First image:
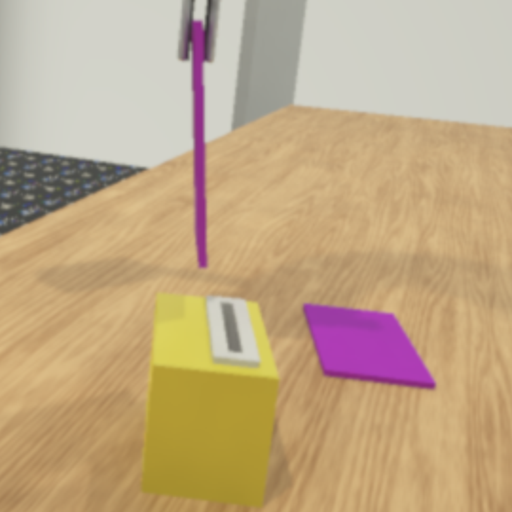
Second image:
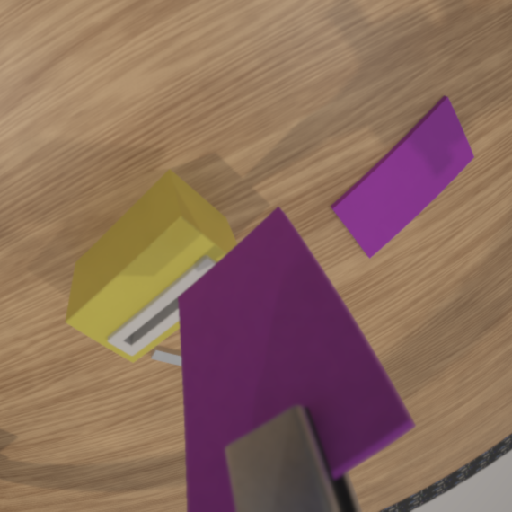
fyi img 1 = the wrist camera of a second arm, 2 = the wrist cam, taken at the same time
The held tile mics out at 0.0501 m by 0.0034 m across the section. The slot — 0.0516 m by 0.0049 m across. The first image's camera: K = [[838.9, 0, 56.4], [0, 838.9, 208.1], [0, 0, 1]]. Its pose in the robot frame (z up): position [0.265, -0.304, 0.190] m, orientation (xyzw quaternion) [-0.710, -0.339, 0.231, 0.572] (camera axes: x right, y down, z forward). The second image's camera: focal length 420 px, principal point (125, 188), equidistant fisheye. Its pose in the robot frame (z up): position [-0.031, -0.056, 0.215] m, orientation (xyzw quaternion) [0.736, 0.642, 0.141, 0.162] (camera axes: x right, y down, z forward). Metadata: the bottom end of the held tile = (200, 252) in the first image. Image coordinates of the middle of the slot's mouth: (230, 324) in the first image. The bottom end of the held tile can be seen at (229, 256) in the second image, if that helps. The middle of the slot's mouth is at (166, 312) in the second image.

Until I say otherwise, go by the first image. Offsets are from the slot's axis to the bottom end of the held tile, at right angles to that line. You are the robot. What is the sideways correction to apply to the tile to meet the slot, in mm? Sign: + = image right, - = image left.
+14.7 mm
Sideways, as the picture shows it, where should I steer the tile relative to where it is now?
Further right
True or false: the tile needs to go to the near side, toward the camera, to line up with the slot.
True
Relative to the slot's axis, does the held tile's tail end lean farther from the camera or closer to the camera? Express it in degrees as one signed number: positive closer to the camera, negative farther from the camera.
-1
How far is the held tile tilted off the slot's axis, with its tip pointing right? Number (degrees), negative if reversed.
7
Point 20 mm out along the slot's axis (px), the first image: (236, 274)
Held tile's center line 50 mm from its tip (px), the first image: (198, 133)
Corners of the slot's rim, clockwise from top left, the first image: (220, 301), (232, 302), (243, 352), (228, 351)
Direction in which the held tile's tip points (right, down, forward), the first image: [0.05, 0.98, 0.20]
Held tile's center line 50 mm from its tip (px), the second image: (256, 347)
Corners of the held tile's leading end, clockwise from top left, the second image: (177, 296), (277, 205), (284, 212), (184, 301)
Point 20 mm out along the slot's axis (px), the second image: (170, 345)
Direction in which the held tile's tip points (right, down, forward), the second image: [0.07, -0.33, 0.94]
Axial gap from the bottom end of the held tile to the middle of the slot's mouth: 14.8 mm
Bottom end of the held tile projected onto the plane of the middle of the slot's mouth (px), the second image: (221, 235)
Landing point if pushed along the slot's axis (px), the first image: (197, 285)
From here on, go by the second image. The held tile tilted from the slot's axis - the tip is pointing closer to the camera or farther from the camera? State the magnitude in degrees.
Farther, 6 deg
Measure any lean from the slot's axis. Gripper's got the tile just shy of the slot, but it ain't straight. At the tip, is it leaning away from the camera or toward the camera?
Away
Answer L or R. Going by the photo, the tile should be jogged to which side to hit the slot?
L
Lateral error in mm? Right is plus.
29.2 mm
